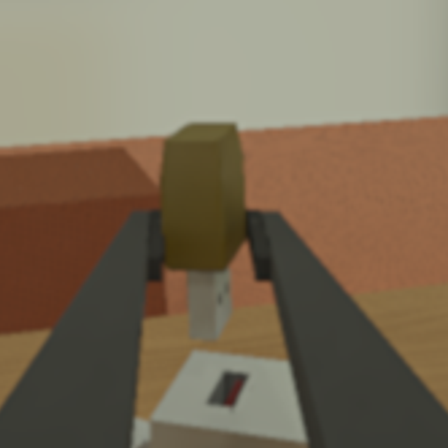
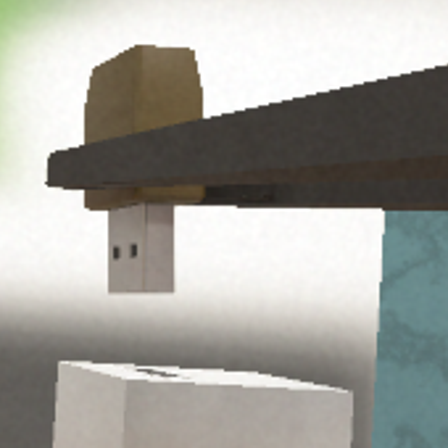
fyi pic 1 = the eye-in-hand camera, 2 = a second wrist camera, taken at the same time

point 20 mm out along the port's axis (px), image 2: [163, 226]
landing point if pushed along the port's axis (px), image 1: [212, 386]
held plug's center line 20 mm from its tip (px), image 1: [205, 206]
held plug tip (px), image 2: [140, 294]
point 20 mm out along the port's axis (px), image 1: [228, 272]
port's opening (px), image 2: [154, 372]
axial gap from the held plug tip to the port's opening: 10.6 mm
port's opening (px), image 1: [228, 388]

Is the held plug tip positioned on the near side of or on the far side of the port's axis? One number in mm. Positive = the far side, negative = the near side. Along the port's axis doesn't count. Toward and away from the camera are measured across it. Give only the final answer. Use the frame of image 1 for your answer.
0.7
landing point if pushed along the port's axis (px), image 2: [135, 371]
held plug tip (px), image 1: [211, 326]

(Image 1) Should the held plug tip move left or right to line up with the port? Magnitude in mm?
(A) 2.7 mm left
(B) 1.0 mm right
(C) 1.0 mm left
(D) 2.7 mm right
D

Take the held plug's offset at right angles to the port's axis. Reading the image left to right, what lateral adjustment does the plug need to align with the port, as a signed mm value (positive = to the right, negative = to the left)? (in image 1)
+2.7 mm
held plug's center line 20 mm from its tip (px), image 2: [140, 148]
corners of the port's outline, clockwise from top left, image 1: [223, 370], [250, 373], [233, 408], [204, 404]

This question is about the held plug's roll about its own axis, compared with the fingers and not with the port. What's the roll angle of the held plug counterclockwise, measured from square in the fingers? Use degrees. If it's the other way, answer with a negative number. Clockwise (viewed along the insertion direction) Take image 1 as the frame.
-15
